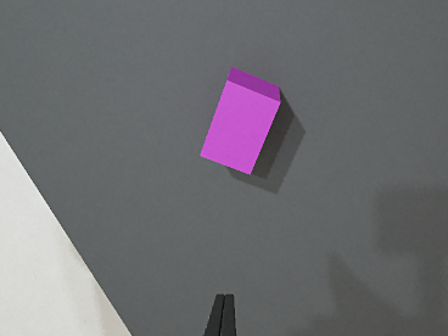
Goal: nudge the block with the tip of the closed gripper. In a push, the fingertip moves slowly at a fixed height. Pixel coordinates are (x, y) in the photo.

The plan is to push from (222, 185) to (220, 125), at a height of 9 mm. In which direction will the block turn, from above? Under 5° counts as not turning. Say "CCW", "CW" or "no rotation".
CW
